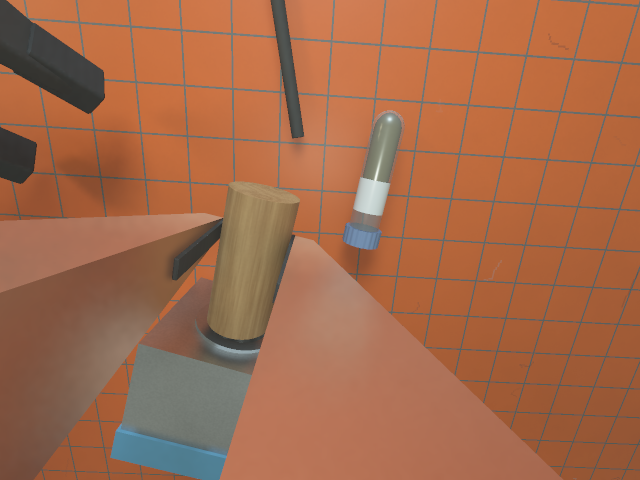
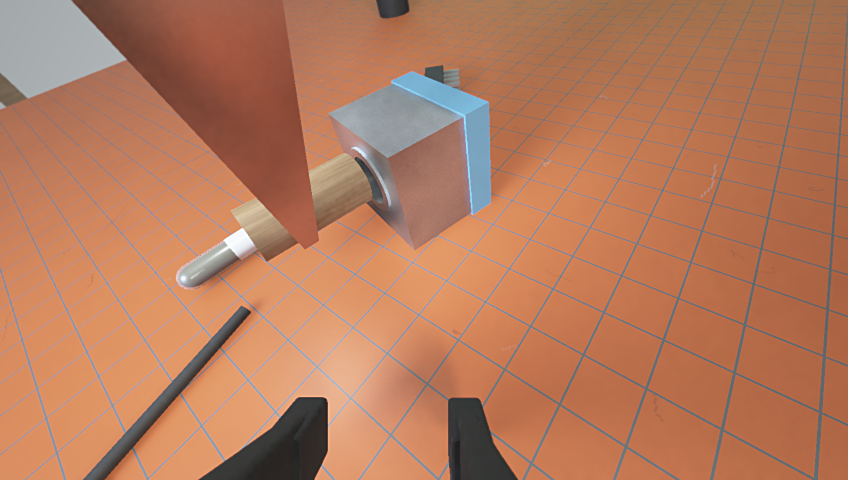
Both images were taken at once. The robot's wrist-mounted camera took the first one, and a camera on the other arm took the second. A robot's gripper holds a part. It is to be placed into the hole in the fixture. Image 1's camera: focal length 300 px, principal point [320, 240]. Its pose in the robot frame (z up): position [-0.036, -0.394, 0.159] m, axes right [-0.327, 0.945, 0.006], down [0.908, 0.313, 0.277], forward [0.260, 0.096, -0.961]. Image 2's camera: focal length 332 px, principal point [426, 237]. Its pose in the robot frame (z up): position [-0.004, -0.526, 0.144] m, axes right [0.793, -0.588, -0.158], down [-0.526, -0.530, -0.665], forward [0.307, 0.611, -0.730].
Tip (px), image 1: [239, 319]
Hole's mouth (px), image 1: [238, 322]
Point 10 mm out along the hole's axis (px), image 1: [245, 301]
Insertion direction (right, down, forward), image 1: [-0.33, 0.91, 0.26]
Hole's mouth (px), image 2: [368, 181]
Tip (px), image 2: [356, 177]
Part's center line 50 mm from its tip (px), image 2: [249, 236]
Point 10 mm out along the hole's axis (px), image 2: [350, 191]
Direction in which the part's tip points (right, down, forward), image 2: [0.75, -0.53, 0.39]
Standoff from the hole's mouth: 5 mm
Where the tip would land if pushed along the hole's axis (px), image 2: [365, 172]
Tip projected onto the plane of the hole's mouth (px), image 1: [236, 329]
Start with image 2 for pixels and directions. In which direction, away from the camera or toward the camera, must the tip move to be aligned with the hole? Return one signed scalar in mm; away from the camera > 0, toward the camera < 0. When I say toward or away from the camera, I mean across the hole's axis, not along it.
3
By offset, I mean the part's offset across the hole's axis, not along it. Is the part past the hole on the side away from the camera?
No
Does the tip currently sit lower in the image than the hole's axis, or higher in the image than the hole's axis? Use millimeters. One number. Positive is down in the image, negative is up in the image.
-4
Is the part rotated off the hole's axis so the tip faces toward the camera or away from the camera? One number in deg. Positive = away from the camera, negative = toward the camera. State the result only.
5
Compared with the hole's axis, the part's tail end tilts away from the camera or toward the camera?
Toward
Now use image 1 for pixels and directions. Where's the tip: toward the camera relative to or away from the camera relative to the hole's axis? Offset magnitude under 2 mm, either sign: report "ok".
Toward
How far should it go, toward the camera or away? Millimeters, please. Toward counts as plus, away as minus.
-5 mm
